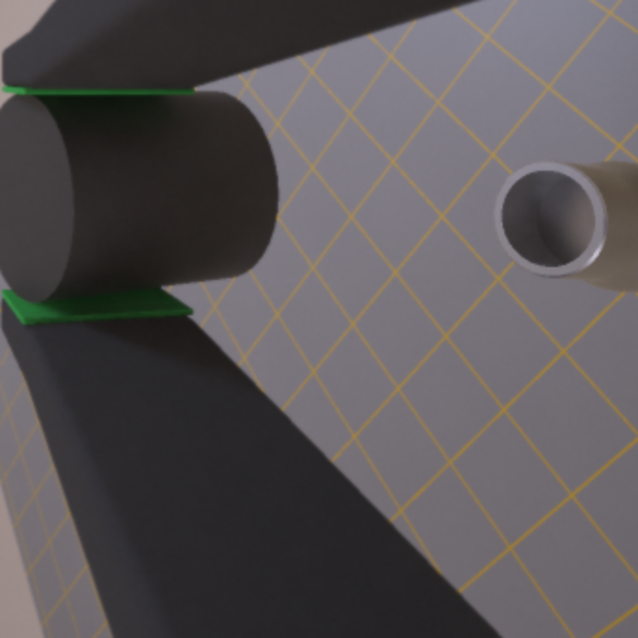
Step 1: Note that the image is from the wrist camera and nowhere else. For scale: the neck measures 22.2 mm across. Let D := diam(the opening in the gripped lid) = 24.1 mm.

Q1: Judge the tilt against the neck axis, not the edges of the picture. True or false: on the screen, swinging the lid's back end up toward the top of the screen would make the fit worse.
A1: False
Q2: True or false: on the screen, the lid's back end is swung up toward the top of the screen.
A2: False
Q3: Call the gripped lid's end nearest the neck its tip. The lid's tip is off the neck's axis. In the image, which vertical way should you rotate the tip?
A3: Down
